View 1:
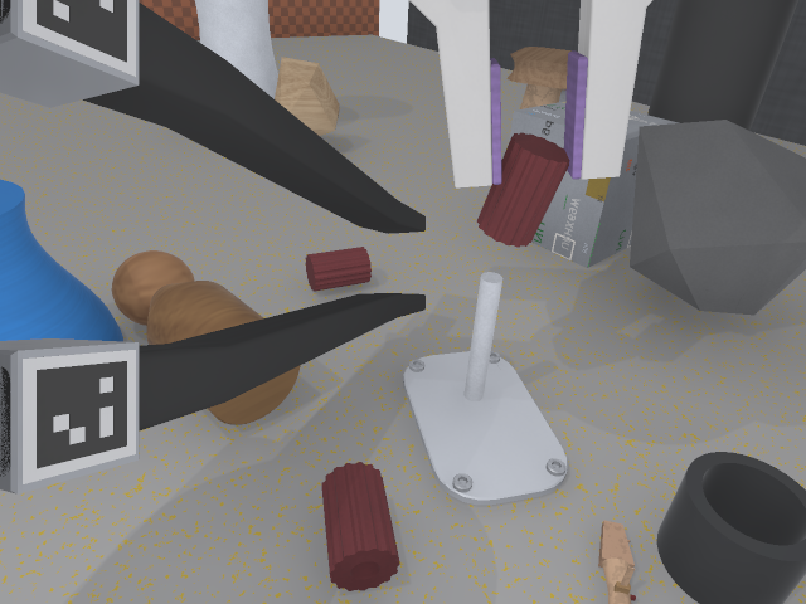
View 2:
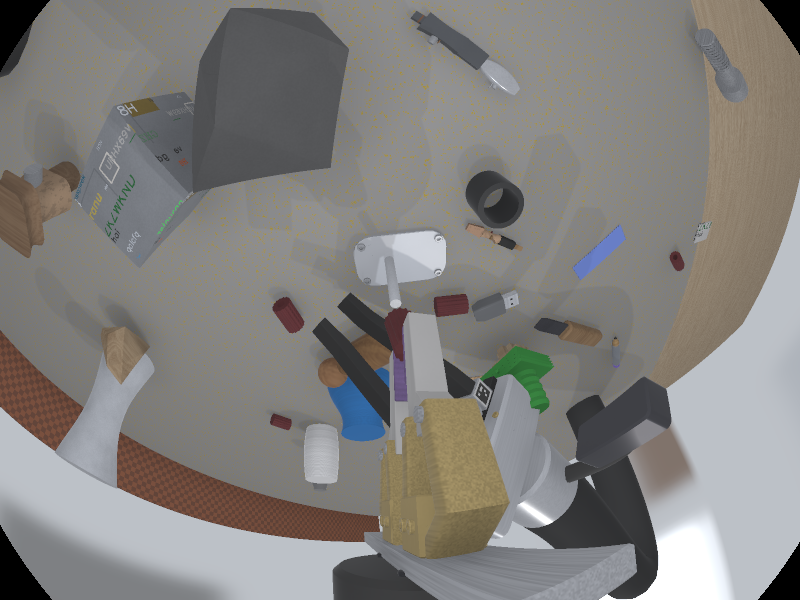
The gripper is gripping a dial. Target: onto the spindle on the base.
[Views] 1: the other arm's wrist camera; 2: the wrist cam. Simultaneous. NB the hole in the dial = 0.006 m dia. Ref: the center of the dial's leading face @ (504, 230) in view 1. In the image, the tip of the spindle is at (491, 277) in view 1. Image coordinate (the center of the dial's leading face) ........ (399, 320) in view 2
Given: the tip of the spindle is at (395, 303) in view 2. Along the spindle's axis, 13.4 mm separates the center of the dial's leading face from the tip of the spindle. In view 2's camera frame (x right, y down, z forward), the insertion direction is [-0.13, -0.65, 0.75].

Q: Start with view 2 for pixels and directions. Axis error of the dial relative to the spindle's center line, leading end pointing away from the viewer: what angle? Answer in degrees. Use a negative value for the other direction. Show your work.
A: Leading end at (399, 320)
10 mm back along its center line: (404, 332)
If it were straight, that would be at (401, 336)
The difference has a component of 3.0 px toward the viewer
At about 1.51 px/mm, that's 3.0 / 1.51 = 2.0 mm
Its back end leans asin(2.0 / 10) = 12° that way, so its leading end points away from the viewer
Answer: 12
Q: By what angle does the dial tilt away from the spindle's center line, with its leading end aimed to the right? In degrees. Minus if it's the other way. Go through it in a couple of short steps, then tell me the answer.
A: Leading end at (399, 320)
10 mm back along its center line: (404, 332)
If it were straight, that would be at (401, 336)
The difference has a component of 3.1 px to the right
At about 2.28 px/mm, that's 3.1 / 2.28 = 1.4 mm
Its back end leans asin(1.4 / 10) = 8° that way, so its leading end points to the left
Answer: -8
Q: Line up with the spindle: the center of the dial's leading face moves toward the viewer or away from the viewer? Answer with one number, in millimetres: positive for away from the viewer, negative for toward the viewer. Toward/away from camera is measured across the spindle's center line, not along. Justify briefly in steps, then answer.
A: View 2: leading end at (399, 320), spindle at (395, 303)
View 1: leading end at (504, 230), spindle at (491, 277)
Let g be the gap along the axis, d the offset away from view 2's camera, and s the offset to the right in view 2
s ≈ 0.4 mm
In view 2 it looks 8.1 mm out along the axis: 0.67 g + 0.74 d = 8.1
In view 1 it looks 11.8 mm out along the axis: 0.87 g - 0.22 d - 0.43 s = 11.8
Solving: g = 13.4 mm, d = -1.2 mm
Answer: 1.2
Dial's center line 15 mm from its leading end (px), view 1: (529, 175)
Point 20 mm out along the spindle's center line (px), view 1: (503, 204)
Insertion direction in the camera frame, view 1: [-0.06, 0.84, 0.54]
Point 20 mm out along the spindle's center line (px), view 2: (400, 333)
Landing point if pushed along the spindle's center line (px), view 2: (396, 301)
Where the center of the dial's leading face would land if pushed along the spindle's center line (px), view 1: (496, 277)
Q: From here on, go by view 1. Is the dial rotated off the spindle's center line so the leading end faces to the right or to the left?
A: Left
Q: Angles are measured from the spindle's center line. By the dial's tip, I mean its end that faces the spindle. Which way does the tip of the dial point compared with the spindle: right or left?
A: Left
